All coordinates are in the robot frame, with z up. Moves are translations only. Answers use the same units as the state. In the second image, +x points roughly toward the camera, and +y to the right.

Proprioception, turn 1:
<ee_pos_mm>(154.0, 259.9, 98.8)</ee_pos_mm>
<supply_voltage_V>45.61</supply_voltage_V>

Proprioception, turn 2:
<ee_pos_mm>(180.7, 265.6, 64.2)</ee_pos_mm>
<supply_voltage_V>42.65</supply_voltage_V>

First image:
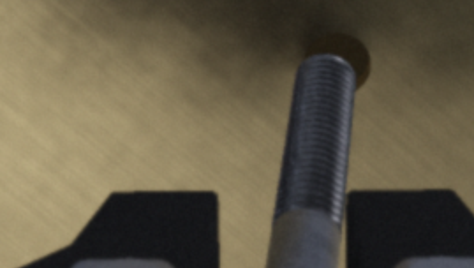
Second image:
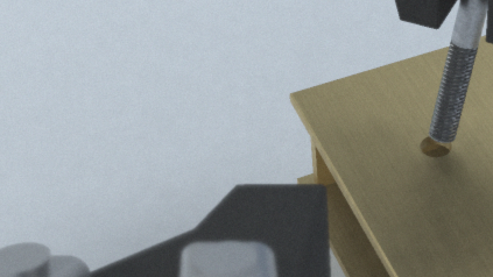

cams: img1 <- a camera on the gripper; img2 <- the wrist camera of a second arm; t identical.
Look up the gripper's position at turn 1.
(154.0, 259.9, 98.8)
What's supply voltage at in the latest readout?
42.65 V
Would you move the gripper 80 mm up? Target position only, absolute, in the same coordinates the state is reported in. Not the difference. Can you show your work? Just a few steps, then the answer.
Now at (180.7, 265.6, 64.2)
Move by (0.0, 0.0, 80.0)
x: 180.7 + 0.0 = 180.7
y: 265.6 + 0.0 = 265.6
z: 64.2 + 80.0 = 144.2
Final answer: (180.7, 265.6, 144.2)
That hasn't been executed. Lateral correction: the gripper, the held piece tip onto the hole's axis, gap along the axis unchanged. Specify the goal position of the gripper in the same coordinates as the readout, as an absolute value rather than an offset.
(180.2, 264.4, 64.2)
